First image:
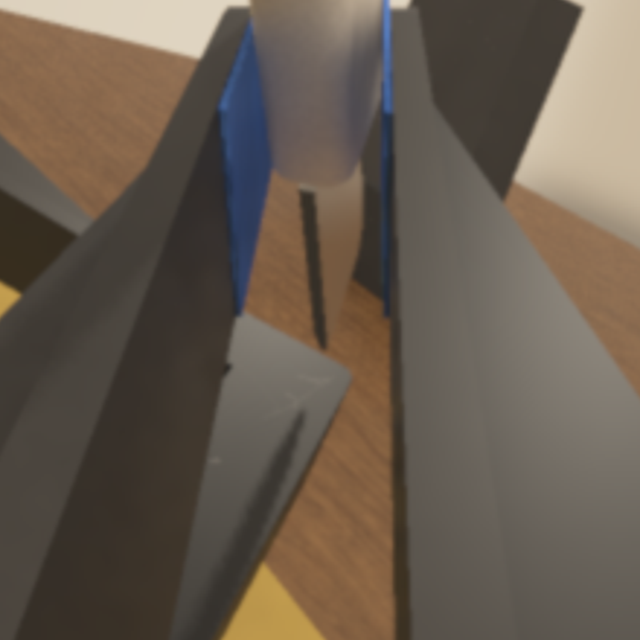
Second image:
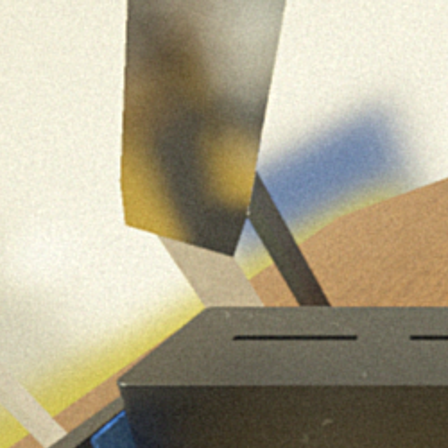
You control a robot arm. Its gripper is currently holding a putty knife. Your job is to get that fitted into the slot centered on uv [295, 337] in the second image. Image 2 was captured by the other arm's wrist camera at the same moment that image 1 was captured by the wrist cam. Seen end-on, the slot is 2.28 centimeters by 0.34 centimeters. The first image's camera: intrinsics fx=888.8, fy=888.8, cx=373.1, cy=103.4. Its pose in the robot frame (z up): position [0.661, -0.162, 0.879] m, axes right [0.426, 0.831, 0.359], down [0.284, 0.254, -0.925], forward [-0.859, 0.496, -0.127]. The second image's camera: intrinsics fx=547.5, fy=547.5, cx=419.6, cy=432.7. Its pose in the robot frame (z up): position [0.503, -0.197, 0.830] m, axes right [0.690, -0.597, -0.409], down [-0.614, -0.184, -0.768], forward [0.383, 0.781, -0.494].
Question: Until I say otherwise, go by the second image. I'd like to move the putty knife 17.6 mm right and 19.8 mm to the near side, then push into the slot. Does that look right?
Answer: Not yet. Tilt the putty knife's back end 17° left and 16° to the far side, pivoting on its leading end. Twist it 9° clockwise, as seen from its back end. Then make that move, and guide it straight in.
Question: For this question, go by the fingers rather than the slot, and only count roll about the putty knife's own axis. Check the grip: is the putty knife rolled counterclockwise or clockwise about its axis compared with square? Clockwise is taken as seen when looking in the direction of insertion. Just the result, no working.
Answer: clockwise
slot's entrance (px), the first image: (191, 406)
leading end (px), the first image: (340, 299)
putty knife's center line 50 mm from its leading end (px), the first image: (330, 118)
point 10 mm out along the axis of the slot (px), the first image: (203, 368)
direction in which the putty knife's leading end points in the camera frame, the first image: [0.00, 0.65, 0.76]
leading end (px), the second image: (181, 241)
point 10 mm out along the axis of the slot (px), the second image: (289, 282)
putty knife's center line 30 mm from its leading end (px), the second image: (201, 66)
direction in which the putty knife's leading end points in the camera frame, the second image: [-0.36, 0.73, 0.59]
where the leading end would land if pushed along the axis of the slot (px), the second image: (196, 316)
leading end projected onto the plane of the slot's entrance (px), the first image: (317, 354)
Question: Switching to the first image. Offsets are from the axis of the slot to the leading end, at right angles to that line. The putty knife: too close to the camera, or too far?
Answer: Too far
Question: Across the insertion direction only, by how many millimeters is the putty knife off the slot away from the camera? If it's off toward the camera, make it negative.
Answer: +19.9 mm
